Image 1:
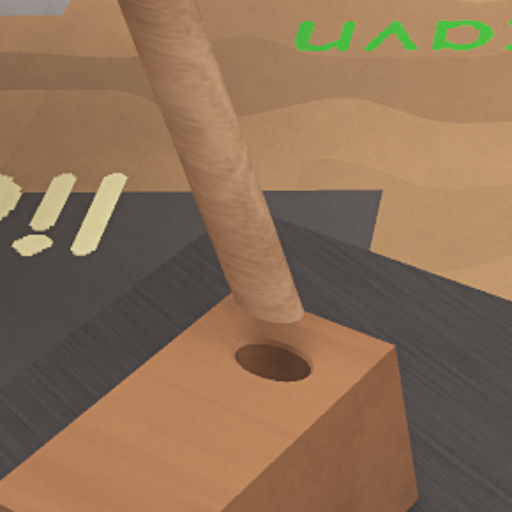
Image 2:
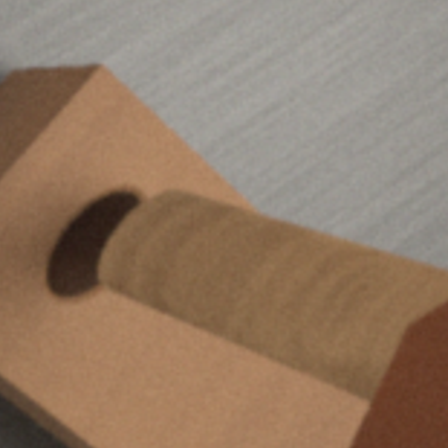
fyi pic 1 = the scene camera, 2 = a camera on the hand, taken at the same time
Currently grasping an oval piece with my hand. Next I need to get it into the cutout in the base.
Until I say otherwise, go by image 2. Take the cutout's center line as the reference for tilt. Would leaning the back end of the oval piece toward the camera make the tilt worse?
No

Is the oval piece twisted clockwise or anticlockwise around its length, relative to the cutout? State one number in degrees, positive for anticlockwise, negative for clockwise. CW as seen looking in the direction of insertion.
-2

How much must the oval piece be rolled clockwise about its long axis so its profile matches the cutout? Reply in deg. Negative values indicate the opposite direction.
-2

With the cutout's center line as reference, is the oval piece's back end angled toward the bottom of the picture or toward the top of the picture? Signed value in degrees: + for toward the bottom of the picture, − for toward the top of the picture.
4

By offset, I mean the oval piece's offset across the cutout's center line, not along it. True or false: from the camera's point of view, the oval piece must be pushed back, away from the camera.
False

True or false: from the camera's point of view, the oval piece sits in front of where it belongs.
False
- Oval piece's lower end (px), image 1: [269, 305]
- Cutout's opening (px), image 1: [271, 359]
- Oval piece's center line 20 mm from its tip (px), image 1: [228, 196]
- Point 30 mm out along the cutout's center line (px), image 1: [232, 184]
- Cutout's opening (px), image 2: [97, 244]
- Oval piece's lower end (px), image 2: [143, 238]
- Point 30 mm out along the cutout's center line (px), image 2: [211, 271]
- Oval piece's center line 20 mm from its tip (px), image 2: [247, 276]
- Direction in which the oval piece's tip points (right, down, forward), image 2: [-0.63, -0.20, 0.75]
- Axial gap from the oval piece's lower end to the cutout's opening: 10 mm
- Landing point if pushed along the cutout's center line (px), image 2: [107, 230]
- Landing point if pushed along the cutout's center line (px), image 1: [281, 363]

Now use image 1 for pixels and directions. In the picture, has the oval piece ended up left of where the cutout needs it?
No

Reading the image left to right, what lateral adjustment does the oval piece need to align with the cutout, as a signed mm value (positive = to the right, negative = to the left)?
-1 mm
